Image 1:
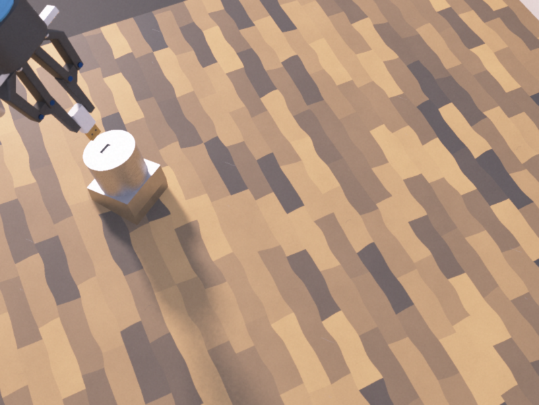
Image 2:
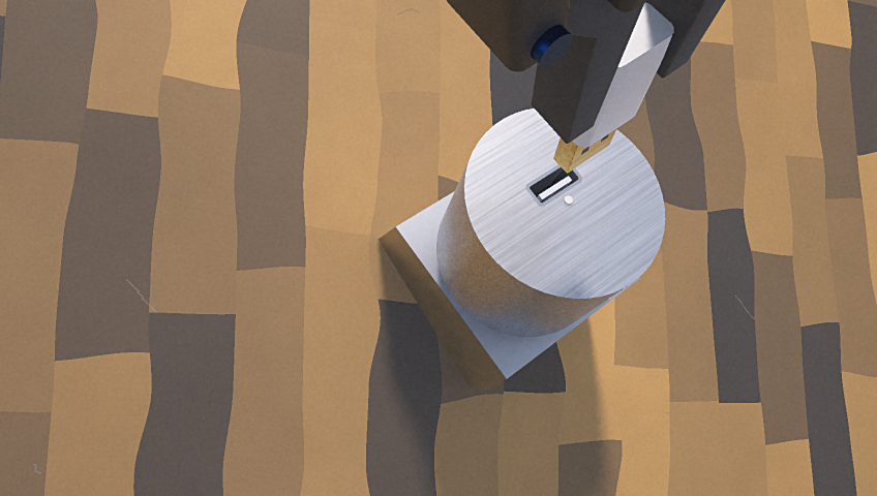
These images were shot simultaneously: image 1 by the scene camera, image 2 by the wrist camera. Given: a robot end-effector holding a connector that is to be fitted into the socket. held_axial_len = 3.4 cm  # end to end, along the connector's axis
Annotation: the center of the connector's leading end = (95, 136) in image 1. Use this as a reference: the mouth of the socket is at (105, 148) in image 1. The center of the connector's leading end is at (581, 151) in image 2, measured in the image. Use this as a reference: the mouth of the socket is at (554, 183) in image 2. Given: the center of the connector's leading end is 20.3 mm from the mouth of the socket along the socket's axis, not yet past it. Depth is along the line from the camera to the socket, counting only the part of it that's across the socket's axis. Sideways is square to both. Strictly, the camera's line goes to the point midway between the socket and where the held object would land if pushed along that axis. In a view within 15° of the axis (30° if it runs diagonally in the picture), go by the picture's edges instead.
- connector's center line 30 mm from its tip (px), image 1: (77, 113)
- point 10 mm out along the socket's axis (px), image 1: (101, 141)
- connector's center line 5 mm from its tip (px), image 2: (586, 138)
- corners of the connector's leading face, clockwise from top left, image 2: (552, 158), (595, 130), (610, 145), (566, 174)
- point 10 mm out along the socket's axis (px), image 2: (569, 163)
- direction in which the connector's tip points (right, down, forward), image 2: [-0.03, 0.43, 0.90]
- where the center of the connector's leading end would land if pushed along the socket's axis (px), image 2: (549, 193)
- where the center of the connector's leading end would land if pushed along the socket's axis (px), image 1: (104, 151)
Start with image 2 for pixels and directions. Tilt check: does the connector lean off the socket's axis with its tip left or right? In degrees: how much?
right, 9 degrees
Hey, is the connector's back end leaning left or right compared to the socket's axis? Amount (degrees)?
left, 9 degrees
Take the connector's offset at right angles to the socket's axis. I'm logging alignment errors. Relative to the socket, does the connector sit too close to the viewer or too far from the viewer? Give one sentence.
It sits too close to the viewer.
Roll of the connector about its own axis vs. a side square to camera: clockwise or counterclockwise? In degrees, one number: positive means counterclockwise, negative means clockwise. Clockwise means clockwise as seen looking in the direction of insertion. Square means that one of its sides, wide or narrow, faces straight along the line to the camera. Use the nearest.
-30
